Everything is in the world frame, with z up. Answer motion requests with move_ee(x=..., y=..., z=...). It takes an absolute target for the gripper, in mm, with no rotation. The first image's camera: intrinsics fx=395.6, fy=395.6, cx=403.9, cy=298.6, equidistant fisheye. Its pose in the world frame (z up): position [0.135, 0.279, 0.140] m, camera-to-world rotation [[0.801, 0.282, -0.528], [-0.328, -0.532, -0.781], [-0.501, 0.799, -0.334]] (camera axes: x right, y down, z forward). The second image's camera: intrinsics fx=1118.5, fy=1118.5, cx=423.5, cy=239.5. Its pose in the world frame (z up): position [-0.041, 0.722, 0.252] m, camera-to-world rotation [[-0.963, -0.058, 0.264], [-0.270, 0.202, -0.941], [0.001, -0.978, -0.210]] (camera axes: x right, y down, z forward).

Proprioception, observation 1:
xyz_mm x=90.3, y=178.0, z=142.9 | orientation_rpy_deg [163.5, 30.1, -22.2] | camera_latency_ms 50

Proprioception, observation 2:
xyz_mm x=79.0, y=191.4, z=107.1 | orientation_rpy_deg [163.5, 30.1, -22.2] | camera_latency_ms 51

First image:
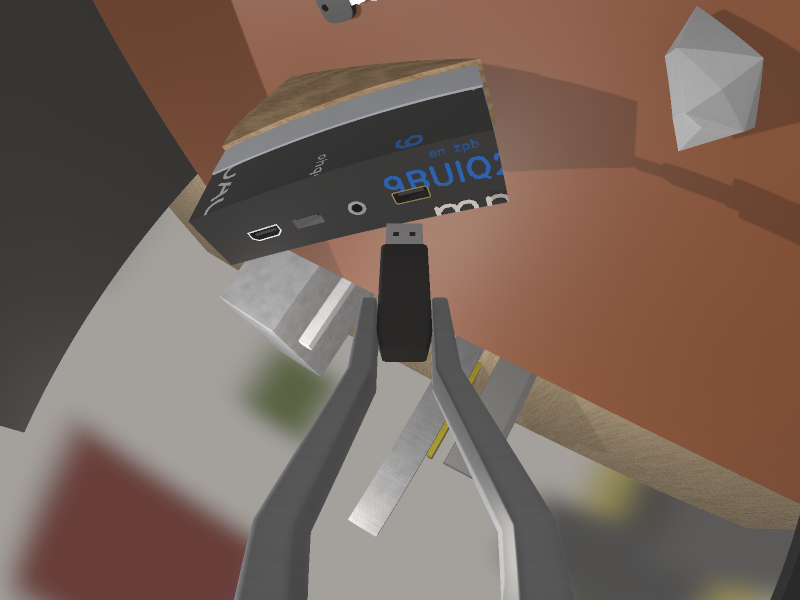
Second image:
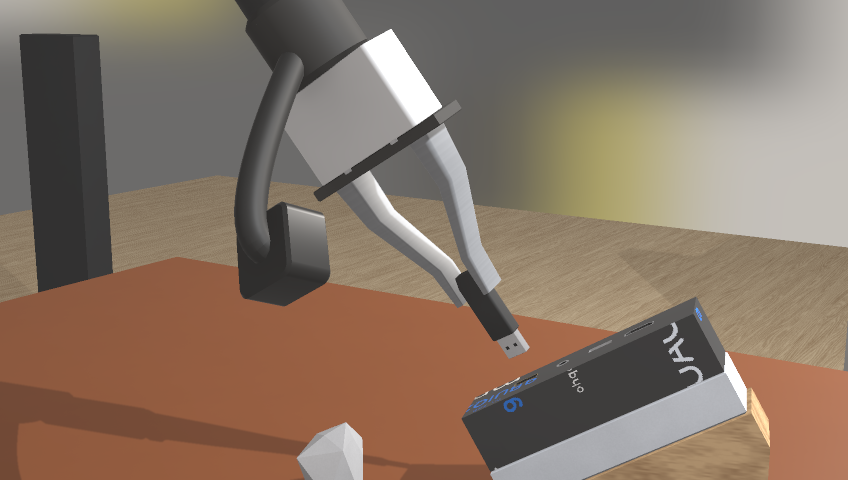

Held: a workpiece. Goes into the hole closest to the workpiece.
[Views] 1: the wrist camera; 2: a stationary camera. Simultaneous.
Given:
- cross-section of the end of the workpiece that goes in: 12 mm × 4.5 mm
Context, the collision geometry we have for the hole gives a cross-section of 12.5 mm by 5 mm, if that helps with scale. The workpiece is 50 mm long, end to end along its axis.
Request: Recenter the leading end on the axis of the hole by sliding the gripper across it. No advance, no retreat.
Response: move_ee(x=81.6, y=193.8, z=105.6)

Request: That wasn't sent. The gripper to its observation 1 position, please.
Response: move_ee(x=90.3, y=178.0, z=142.9)
